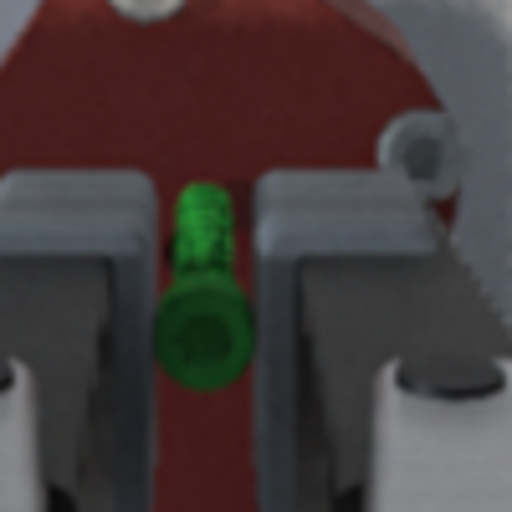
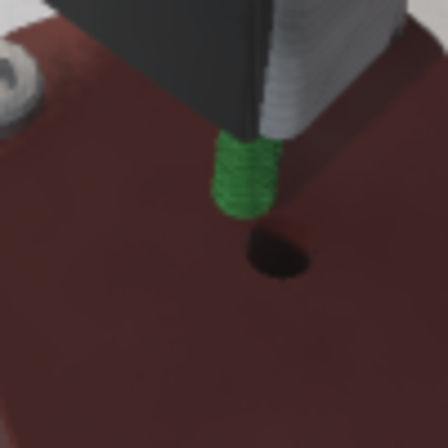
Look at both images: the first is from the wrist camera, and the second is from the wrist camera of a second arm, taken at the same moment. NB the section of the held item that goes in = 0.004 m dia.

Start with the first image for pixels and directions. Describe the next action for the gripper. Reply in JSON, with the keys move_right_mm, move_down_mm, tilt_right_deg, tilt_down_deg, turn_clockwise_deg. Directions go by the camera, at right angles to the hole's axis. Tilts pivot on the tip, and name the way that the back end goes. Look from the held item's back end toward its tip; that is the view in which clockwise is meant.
{"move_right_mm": -0.8, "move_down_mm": 3.7, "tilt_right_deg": 0, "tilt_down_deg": 0, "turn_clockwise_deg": 0}
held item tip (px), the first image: (204, 208)
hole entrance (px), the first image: (194, 254)
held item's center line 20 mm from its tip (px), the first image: (204, 280)
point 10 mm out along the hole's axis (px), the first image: (193, 290)
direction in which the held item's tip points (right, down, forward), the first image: [0.00, 0.00, 1.00]
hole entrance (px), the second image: (280, 247)
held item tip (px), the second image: (243, 193)
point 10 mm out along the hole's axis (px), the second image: (294, 154)
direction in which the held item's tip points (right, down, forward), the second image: [-0.06, 0.43, 0.90]
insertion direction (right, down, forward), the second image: [-0.06, 0.43, 0.90]
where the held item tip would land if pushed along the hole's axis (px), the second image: (242, 206)
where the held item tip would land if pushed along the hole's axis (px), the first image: (204, 204)
